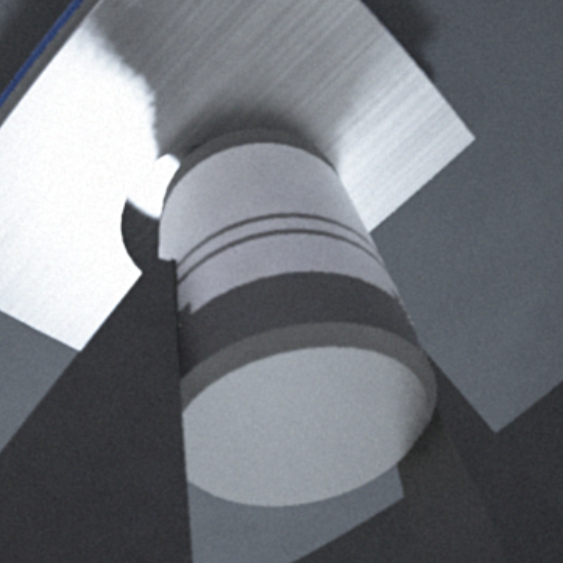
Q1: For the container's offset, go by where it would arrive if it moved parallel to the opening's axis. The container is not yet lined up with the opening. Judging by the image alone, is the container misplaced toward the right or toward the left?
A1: Toward the right
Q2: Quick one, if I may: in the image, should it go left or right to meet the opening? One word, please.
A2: left
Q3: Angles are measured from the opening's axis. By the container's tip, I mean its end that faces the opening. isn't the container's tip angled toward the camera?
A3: no
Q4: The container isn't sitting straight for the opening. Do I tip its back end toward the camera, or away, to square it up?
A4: Away
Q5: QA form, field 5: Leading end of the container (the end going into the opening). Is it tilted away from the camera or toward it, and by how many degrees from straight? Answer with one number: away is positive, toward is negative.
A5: 4.8°
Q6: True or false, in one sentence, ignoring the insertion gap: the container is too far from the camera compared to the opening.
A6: False, it is not too far from the camera.
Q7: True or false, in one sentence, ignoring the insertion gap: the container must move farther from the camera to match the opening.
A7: True, it must move farther from the camera.
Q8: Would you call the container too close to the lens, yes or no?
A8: Yes
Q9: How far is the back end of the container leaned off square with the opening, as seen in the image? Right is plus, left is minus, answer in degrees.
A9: -2.9°
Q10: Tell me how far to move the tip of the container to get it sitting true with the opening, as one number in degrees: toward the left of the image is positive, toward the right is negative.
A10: 2.9°
